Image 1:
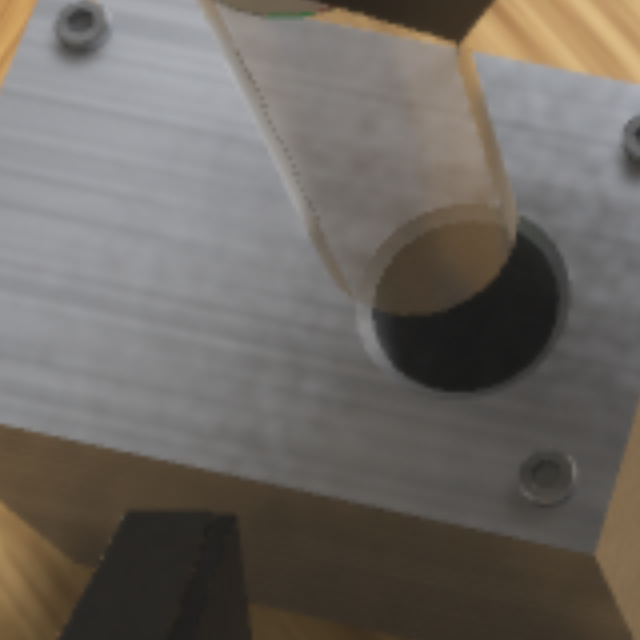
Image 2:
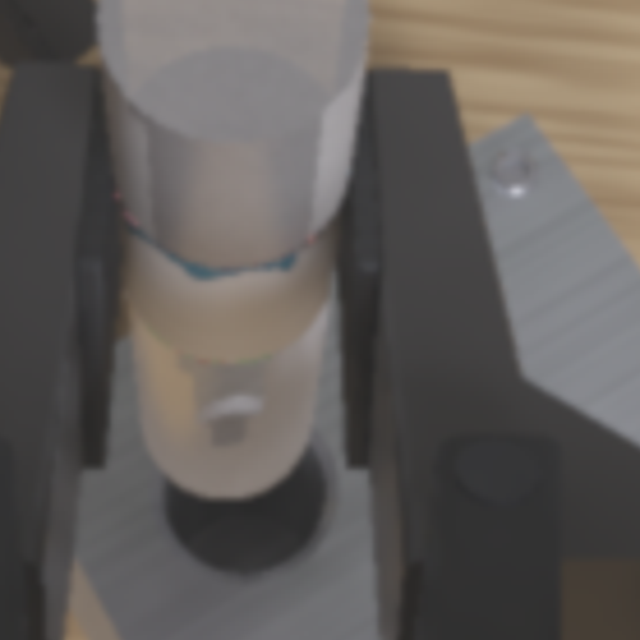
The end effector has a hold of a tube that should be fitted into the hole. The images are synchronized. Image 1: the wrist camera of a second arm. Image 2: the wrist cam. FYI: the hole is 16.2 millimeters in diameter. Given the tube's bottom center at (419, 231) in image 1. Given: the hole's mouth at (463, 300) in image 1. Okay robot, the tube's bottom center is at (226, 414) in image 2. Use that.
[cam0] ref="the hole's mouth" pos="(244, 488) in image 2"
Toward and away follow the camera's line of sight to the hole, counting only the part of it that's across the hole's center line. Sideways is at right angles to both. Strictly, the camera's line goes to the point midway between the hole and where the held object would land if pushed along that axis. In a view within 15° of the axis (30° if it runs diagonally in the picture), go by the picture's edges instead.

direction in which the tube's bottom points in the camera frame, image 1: [-0.01, 0.42, 0.91]
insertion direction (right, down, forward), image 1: [0.02, 0.37, 0.93]
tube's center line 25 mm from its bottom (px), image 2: (228, 331)
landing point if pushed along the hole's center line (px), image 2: (228, 474)
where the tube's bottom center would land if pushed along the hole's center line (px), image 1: (464, 322)
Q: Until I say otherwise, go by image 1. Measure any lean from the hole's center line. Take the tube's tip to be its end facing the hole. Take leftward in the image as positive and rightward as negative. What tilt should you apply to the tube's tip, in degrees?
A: -2.5°
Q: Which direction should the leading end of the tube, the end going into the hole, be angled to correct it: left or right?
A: right
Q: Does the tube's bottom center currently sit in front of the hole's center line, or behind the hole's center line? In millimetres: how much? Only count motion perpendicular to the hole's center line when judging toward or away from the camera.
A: 1.9 mm in front
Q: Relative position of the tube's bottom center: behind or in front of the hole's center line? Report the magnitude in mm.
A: 1.9 mm in front
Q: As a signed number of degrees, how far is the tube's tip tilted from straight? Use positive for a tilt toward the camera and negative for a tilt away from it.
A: +1.8°
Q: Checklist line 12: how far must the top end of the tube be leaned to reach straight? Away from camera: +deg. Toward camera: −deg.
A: -1.8°
